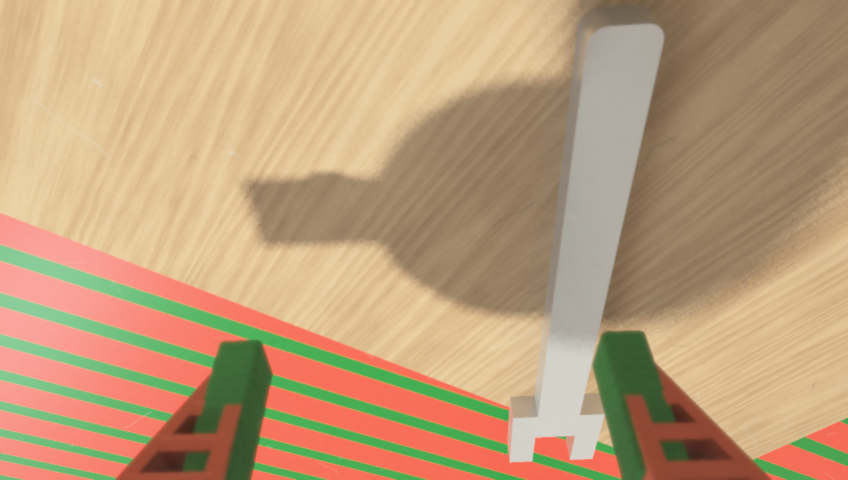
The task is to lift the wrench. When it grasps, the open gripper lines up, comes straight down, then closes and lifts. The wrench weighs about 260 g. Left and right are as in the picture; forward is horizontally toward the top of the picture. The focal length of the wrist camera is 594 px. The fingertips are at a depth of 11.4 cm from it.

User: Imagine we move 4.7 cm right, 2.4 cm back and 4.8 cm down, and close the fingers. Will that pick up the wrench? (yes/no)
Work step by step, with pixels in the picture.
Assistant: Open fingertips: (483, 262) and (709, 257)
Their height above the table: 1.2 cm
Way in: clear.
Between the pads: nothing. They close 0.3 cm short of it.
Answer: no
